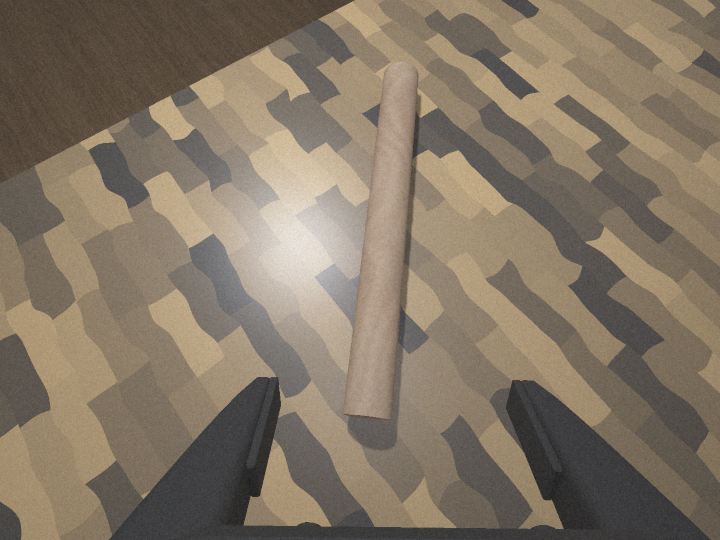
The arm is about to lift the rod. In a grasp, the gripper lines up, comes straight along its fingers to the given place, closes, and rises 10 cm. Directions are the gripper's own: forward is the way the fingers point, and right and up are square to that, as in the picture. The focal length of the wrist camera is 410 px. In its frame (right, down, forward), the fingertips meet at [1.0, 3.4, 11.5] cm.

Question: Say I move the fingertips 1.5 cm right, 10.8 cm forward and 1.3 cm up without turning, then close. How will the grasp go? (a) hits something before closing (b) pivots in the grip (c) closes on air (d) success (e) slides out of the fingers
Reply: e
